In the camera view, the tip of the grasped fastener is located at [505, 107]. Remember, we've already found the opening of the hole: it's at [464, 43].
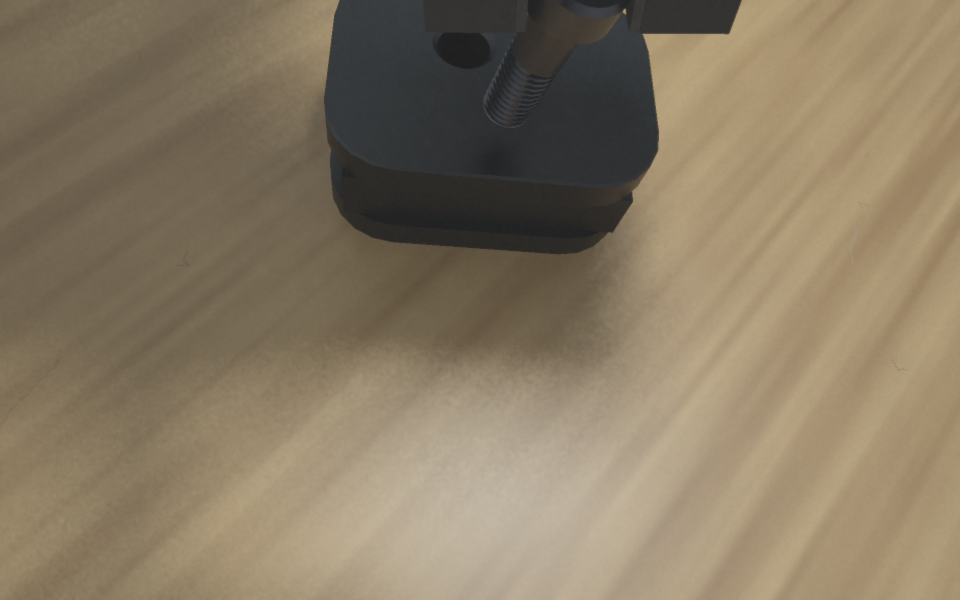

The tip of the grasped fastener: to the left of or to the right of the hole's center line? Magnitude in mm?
8.9 mm right
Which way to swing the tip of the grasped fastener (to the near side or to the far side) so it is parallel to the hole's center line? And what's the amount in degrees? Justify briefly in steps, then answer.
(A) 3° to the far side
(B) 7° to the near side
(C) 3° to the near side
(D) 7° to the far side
Tip at [505, 107]
20 mm back along its center line: [553, 27]
If it were straight, that would be at [533, 6]
The difference has a component of 12.9 px to the near side
At about 5.56 px/mm, that's 12.9 / 5.56 = 2.3 mm
Its tail end leans asin(2.3 / 20) = 7° that way, so its tip points to the far side
Answer: B
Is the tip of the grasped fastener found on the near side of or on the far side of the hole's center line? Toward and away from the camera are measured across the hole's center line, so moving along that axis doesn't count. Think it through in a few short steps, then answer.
Tip at [505, 107], hole at [464, 43]
Gap along the axis ≈ 6.3 mm
Pushed straight in, it lands at [498, 132]
Its miss has a component of 78.7 px to the near side
Scale that way ≈ 4.53 px/mm
Offset = 78.7 / 4.53 = 17.4 mm
Answer: Near side
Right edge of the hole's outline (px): [490, 49]
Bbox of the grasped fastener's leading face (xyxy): [482, 85, 528, 129]
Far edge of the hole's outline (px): [469, 24]
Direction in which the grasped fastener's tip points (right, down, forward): [-0.27, 0.26, 0.93]
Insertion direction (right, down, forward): [-0.15, 0.40, 0.90]
